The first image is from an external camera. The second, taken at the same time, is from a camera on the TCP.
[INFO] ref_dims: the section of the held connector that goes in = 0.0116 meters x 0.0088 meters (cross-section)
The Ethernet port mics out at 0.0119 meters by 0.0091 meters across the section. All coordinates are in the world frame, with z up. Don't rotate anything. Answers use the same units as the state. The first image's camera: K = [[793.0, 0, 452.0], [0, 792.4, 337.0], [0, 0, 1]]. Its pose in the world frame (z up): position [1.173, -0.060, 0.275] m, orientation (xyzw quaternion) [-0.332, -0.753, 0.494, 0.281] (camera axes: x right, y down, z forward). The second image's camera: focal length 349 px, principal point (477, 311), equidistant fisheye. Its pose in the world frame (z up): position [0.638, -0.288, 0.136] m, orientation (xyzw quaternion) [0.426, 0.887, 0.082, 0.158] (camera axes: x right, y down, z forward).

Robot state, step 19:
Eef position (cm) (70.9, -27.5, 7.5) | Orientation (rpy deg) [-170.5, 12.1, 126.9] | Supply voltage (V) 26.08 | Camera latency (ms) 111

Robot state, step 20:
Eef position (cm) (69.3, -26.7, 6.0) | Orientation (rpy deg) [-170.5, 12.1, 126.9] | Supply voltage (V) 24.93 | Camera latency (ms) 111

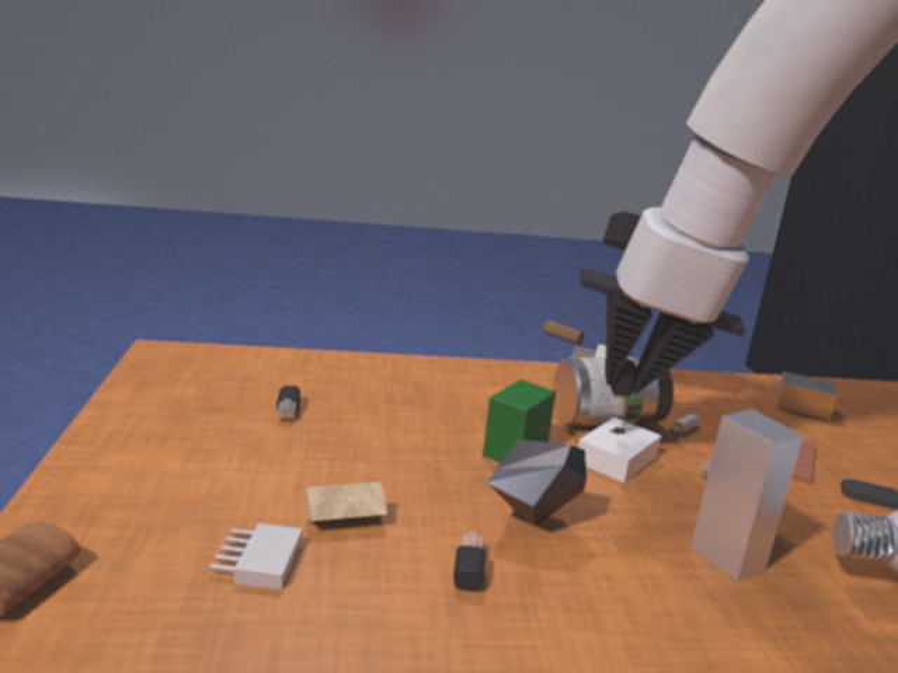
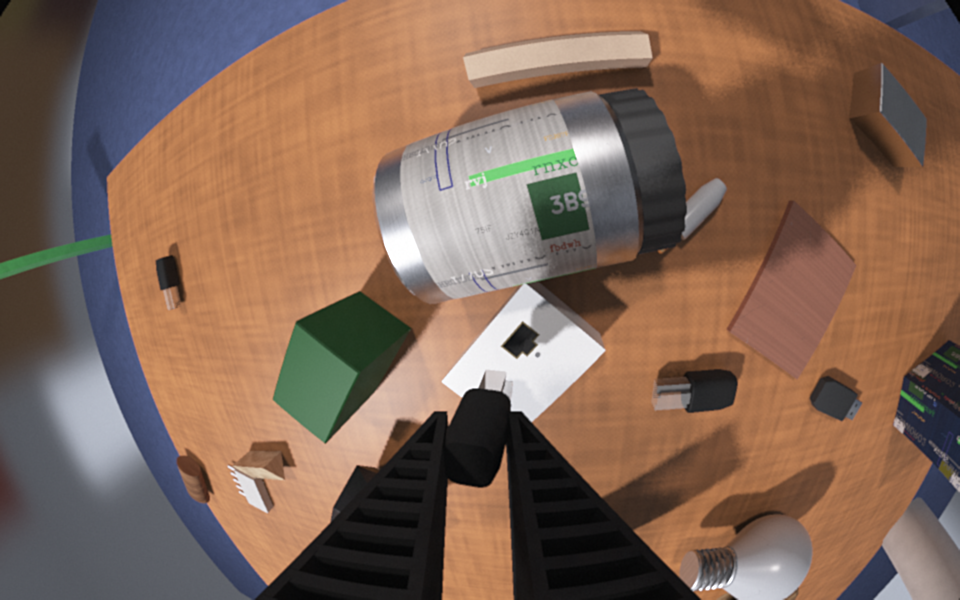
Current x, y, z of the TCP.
(69.3, -26.7, 6.0)

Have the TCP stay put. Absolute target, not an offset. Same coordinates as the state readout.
(69.3, -26.7, 6.0)

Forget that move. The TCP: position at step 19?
(70.9, -27.5, 7.5)
